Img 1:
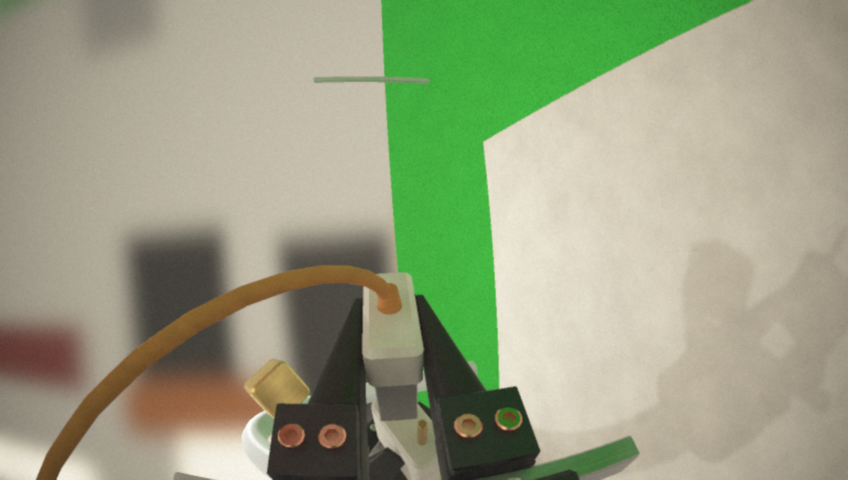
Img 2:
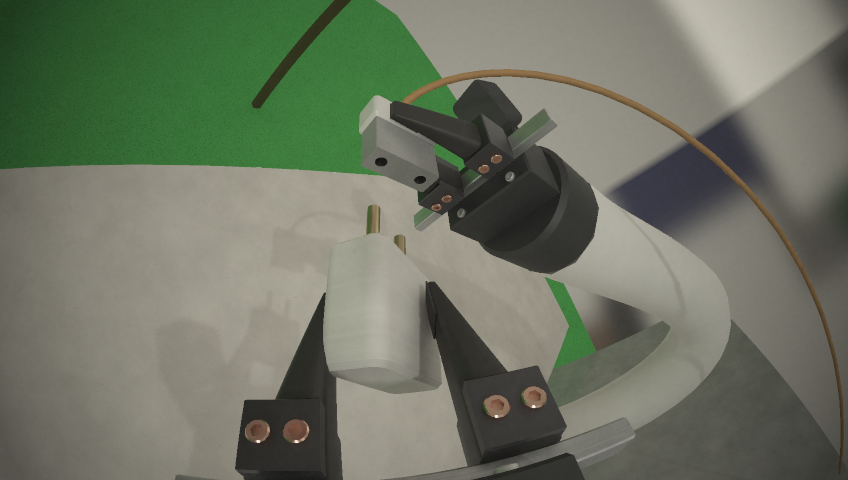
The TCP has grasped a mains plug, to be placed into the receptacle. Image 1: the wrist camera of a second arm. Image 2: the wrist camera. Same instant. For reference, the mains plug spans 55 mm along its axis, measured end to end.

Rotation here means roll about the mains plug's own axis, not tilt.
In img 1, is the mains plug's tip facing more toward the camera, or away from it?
Toward

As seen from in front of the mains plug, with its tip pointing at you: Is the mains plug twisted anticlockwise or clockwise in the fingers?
Clockwise

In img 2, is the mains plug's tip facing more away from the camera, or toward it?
Away

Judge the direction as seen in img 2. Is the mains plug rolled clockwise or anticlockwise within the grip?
Anticlockwise

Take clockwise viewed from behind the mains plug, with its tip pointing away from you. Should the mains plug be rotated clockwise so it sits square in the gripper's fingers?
Yes

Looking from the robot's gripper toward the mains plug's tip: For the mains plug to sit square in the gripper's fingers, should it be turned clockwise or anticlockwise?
Clockwise
